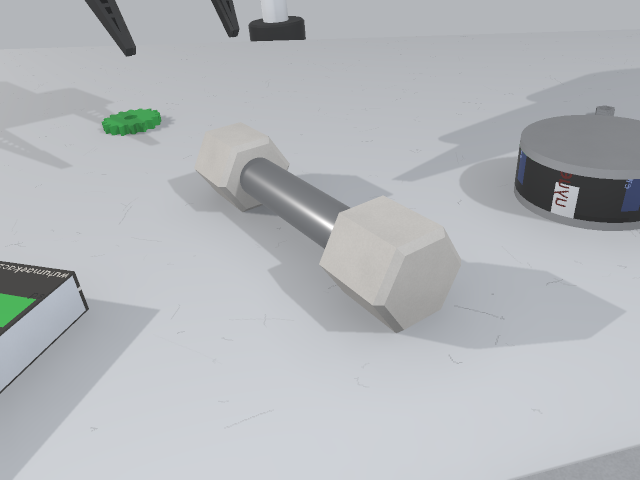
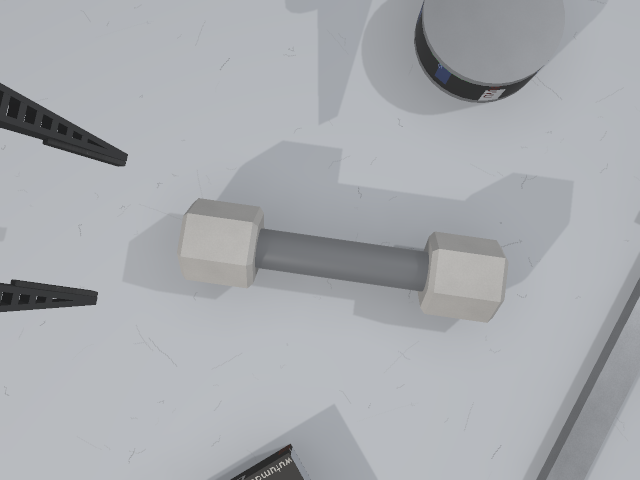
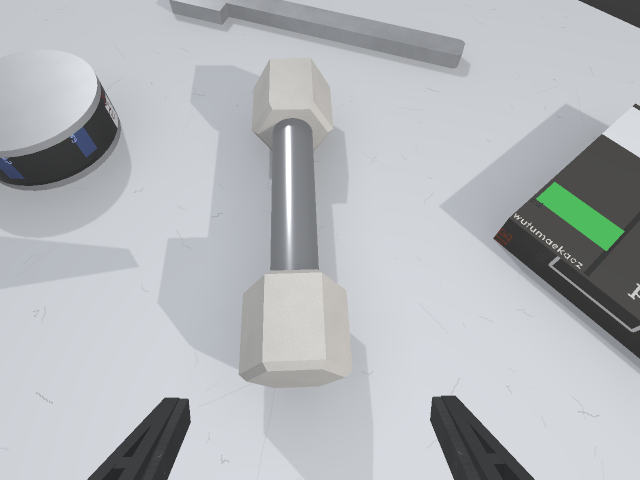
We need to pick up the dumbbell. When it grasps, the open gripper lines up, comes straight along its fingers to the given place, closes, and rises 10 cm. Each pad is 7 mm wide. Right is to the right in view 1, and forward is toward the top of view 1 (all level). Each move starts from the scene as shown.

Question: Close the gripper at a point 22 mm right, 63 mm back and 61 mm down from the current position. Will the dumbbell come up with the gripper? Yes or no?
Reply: No

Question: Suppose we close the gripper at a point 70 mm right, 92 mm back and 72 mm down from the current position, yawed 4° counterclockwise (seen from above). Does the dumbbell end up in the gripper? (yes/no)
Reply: yes

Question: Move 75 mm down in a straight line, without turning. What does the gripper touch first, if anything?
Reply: Nothing

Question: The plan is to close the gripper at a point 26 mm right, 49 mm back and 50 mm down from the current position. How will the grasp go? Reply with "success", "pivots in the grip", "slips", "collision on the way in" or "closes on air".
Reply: slips

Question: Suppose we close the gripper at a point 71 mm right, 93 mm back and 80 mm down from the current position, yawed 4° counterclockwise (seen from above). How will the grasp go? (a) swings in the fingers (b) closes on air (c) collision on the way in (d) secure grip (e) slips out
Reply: d

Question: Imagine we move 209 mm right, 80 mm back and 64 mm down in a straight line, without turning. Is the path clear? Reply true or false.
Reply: false
